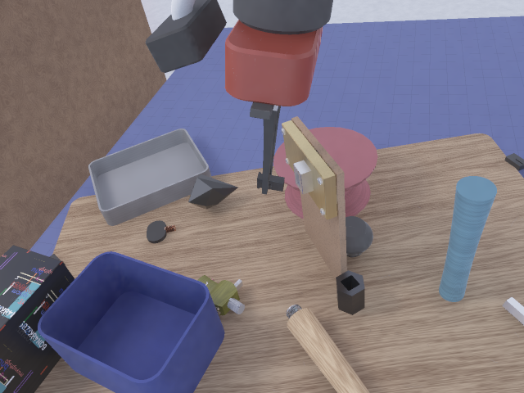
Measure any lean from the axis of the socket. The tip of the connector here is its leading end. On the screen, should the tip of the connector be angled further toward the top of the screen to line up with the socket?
Yes

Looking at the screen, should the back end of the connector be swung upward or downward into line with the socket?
downward

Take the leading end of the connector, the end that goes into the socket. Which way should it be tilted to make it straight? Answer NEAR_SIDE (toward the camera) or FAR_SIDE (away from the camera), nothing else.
FAR_SIDE

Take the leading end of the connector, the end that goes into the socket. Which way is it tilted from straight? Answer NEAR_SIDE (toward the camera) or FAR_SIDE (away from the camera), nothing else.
NEAR_SIDE

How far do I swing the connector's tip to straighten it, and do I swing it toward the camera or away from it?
16°, away from the camera
